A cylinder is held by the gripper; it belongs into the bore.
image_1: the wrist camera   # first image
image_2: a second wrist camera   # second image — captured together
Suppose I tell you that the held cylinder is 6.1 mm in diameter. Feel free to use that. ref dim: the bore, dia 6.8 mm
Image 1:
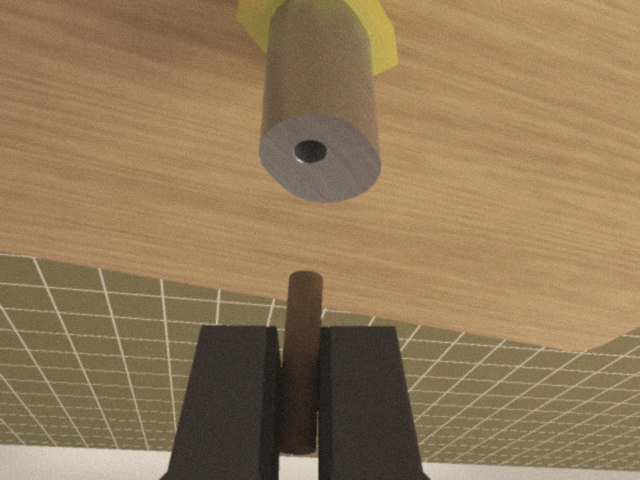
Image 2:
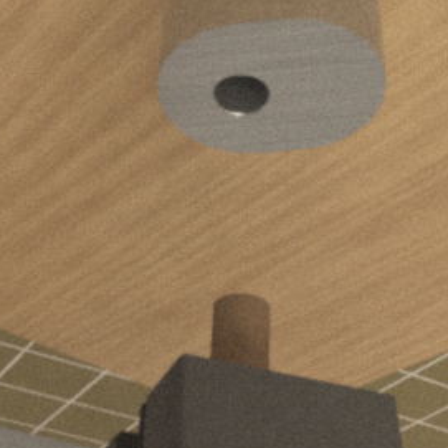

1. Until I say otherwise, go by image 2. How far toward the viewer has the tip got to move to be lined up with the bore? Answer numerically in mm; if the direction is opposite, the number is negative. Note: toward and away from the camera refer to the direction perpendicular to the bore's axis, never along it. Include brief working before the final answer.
Image 2: tip at x=241, y=307, bore at x=241, y=95
Image 1: tip at x=306, y=279, bore at x=310, y=152
Let g be the gap along the axis, d the offset away from image 2's camera, and s the offset to the right in image 2
s ≈ 0.6 mm
In image 2 it looks 22.1 mm out along the axis: 0.73 g + 0.69 d = 22.1
In image 1 it looks -0.6 mm across the axis (right is positive): -0.92 d + 0.39 s = -0.6
Solving: g = 29.4 mm, d = 0.9 mm
Answer: 0.9
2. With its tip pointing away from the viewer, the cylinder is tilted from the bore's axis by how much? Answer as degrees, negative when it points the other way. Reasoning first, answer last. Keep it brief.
If it were straight, the cylinder would be seen about 60° from end-on
It's seen about 62° from end-on
Its back end leans 62 - 60 = 2° away from the viewer, so its tip points toward the viewer
Answer: -2
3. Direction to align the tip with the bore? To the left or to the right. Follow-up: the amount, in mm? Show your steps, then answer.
Tip at x=241, y=307, bore at x=241, y=95
Gap along the axis ≈ 29.5 mm
Pushed straight in, it lands at x=246, y=100
Its miss has a component of 5.0 px to the right
Scale that way ≈ 8.11 px/mm
Offset = 5.0 / 8.11 = 0.6 mm
Answer: 0.6 mm left
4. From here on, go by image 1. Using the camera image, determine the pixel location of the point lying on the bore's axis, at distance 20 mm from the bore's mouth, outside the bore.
x=309, y=232
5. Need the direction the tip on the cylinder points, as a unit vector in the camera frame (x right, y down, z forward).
[0.04, -0.83, 0.56]
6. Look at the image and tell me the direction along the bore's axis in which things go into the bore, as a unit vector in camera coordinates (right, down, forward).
[0.00, -0.83, 0.56]
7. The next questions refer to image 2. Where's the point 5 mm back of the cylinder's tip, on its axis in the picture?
x=240, y=350
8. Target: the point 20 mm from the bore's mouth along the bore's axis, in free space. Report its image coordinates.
x=238, y=228
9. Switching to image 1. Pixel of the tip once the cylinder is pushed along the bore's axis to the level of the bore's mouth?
x=307, y=155
